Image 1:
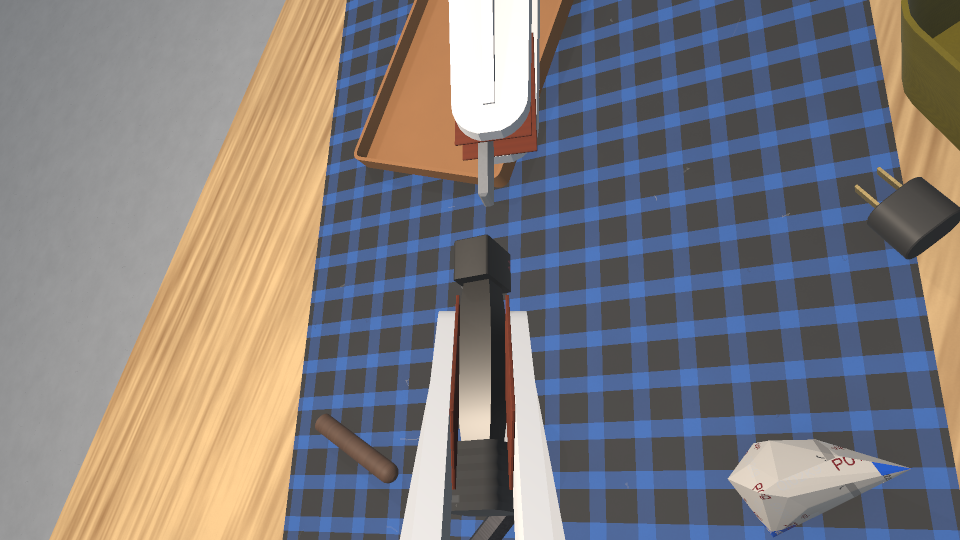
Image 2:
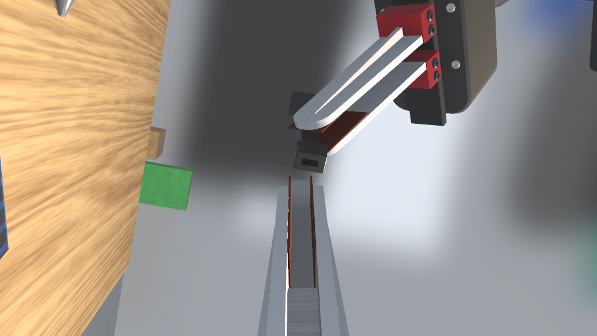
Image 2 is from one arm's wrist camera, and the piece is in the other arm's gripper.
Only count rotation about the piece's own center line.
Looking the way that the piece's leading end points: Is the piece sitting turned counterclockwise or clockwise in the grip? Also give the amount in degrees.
Counterclockwise, 26°
